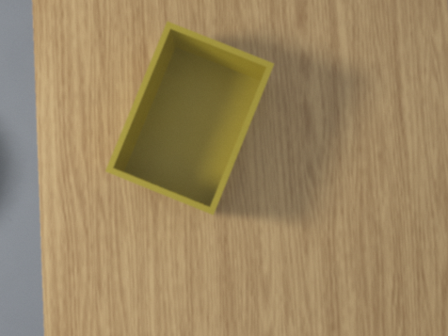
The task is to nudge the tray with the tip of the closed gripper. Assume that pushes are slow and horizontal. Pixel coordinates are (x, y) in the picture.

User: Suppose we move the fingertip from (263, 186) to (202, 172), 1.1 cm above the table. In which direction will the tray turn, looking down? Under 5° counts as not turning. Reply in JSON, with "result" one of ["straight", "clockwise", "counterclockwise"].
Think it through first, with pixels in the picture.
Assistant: In the picture, it goes mostly left.
The center of mass is at (192, 123).
The push's line passes below the center of mass.
Pushing left, below the center of mass, turns it clockwise.
Answer: {"result": "clockwise"}
